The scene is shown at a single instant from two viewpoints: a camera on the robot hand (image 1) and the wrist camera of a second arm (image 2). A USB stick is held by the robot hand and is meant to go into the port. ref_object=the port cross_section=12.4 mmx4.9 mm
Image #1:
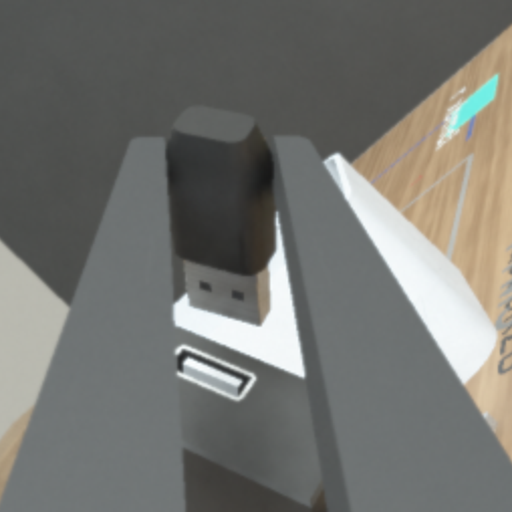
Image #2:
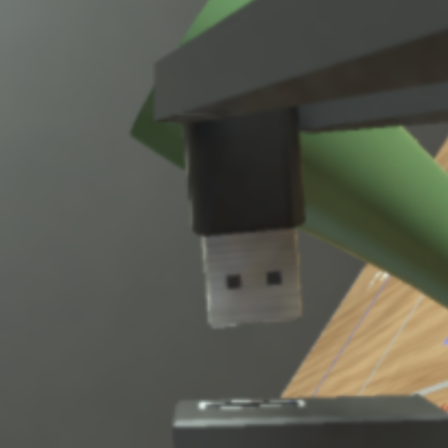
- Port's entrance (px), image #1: (209, 372)
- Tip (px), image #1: (229, 308)
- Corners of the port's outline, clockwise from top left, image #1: (182, 347), (252, 377), (238, 398), (167, 367)
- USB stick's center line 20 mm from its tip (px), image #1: (221, 208)
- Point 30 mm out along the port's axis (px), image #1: (211, 225)
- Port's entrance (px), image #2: (251, 404)
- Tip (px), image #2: (255, 322)
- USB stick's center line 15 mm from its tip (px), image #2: (246, 206)
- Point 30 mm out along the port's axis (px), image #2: (247, 167)
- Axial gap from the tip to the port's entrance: 10 mm
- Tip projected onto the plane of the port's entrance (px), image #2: (256, 400)
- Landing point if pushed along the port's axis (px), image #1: (228, 355)
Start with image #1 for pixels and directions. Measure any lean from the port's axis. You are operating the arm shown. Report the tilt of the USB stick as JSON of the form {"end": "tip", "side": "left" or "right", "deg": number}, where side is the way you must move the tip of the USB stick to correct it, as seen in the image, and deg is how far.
{"end": "tip", "side": "left", "deg": 4}
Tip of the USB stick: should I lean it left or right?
Left.
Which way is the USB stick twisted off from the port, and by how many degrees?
Counterclockwise, 4°
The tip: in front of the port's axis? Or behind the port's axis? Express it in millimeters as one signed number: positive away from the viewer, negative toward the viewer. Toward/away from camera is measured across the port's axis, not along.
4
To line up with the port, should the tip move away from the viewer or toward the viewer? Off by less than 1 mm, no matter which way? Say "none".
Toward
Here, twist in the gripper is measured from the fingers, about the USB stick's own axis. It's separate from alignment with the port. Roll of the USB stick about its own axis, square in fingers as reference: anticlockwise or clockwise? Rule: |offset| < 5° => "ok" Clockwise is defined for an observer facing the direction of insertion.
Clockwise
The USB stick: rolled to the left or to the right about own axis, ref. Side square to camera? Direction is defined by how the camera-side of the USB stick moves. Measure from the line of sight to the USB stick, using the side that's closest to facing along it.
Left
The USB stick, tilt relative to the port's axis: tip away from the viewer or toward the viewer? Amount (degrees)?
1° away
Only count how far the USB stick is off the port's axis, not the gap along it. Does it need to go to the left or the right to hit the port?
left
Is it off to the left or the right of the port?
right
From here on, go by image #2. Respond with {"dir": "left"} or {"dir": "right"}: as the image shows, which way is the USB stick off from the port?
{"dir": "right"}
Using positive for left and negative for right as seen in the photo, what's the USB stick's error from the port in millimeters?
-1 mm
